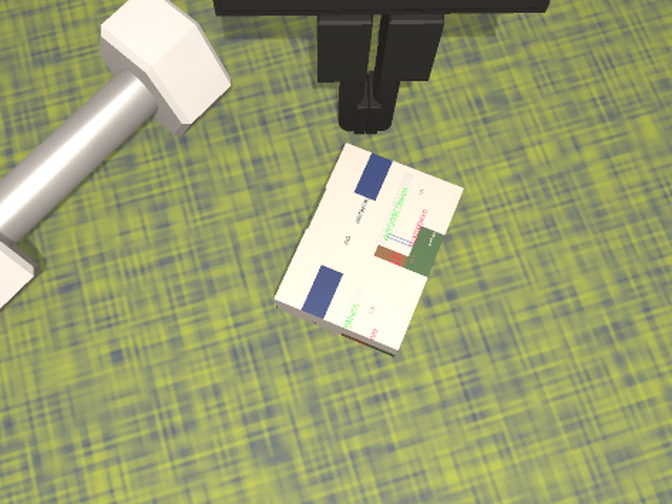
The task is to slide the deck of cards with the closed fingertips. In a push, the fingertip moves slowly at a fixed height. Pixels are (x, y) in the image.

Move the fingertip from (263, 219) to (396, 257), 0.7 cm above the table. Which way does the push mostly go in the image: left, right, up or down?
right

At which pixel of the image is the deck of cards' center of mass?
(369, 248)

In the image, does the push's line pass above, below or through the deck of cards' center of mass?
Through it

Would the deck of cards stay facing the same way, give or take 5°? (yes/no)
yes
